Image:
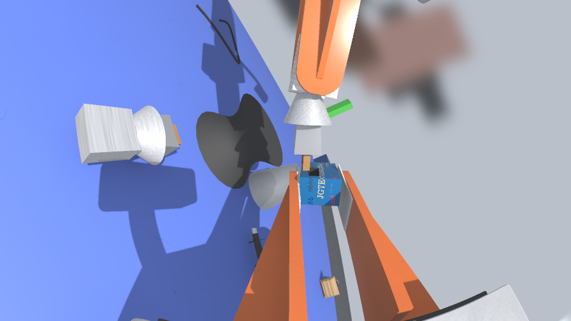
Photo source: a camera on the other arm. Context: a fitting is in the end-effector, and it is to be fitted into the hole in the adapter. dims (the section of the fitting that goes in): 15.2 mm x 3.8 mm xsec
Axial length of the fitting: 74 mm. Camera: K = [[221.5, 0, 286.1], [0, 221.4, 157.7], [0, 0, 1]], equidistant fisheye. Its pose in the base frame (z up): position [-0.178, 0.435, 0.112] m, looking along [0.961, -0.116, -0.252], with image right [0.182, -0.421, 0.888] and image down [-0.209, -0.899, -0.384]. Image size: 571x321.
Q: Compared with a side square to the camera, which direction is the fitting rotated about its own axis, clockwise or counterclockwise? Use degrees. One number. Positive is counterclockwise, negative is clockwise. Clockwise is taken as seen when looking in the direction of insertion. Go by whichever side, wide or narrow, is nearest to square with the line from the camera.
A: +5

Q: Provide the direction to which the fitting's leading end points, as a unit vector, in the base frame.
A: [0.00, -0.89, -0.46]

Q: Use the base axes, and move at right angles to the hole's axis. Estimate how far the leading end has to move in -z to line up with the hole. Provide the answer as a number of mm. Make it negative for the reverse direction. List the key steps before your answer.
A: Move right ≈ 5.1 mm, along [0.07, -0.46, 0.89]
Move away from the camera ≈ 1.5 mm, along [1.00, 0.03, -0.06]
z: 5.1 × 0.89 + 1.5 × -0.06 = 4.4 mm
Answer: -4.4

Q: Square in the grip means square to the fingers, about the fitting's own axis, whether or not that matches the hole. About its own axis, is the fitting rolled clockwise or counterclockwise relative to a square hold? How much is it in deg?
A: Clockwise, 5°

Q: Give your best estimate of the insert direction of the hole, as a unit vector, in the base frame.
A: [0.00, -0.89, -0.46]

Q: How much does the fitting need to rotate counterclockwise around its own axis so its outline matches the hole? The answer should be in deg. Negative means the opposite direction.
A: -6

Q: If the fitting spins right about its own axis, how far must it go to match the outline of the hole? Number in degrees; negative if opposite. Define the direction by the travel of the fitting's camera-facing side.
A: -6

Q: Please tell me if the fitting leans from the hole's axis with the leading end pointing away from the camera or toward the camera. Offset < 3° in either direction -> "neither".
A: neither

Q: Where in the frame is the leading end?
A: [305, 167]

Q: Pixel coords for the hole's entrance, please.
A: [313, 171]

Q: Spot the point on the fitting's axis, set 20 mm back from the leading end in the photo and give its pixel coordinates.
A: [306, 133]

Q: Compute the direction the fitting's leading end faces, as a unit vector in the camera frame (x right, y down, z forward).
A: [-0.03, 0.98, 0.22]

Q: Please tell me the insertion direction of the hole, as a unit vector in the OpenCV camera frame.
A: [-0.03, 0.98, 0.22]

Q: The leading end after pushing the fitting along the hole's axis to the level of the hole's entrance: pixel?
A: [305, 171]
